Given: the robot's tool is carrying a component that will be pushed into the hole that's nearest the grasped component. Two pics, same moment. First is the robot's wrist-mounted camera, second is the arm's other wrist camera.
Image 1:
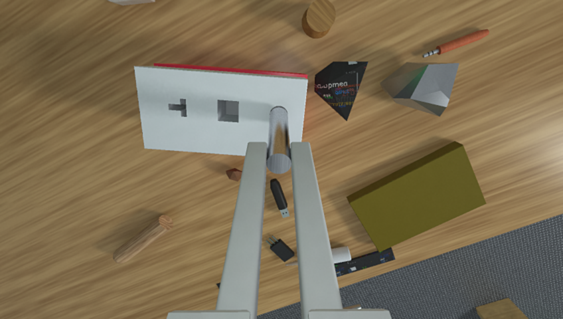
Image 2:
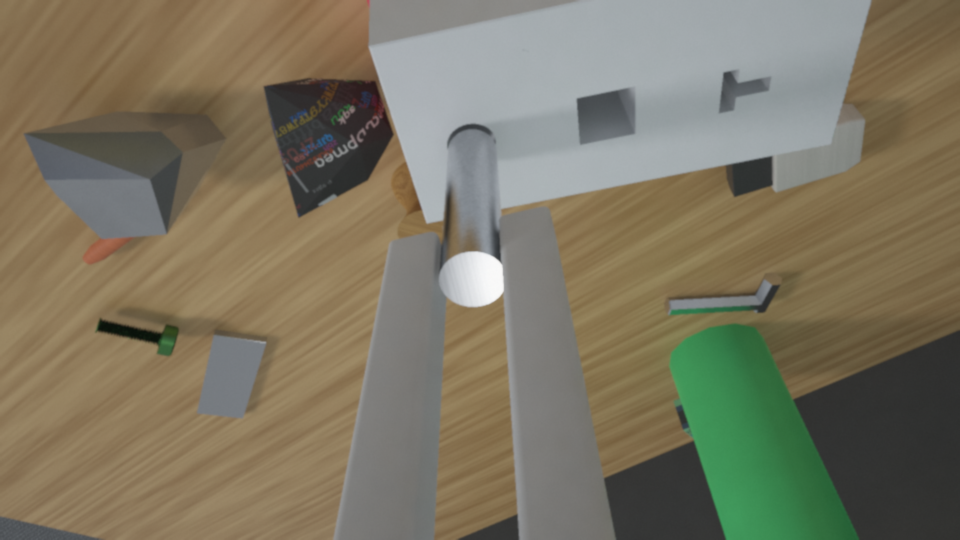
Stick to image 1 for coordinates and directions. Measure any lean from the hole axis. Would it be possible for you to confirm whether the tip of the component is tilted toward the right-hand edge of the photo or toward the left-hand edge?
It is tilted toward the left-hand edge.
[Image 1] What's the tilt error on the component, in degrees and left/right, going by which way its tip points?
2° left
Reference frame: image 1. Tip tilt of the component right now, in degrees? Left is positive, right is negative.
+2°
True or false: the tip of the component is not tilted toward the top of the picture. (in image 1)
False
